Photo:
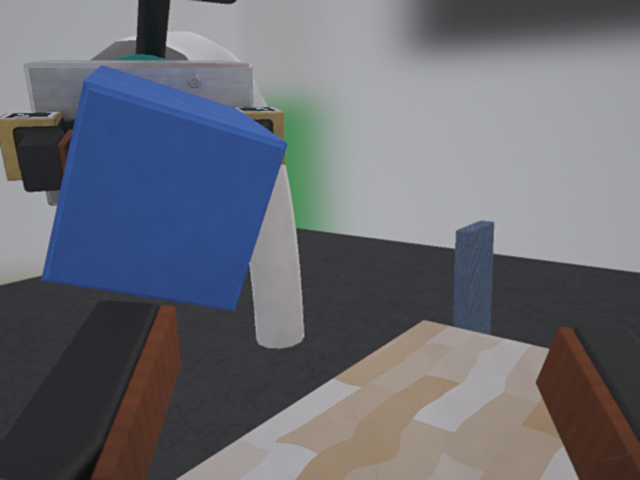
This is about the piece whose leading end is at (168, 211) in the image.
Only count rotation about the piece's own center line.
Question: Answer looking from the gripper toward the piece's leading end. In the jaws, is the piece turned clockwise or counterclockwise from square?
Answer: counterclockwise
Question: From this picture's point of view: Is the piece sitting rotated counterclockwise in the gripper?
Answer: no
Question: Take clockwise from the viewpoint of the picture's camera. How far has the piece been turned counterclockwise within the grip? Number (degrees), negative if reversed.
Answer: -19
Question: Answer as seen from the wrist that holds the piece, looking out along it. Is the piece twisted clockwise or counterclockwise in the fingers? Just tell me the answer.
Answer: counterclockwise
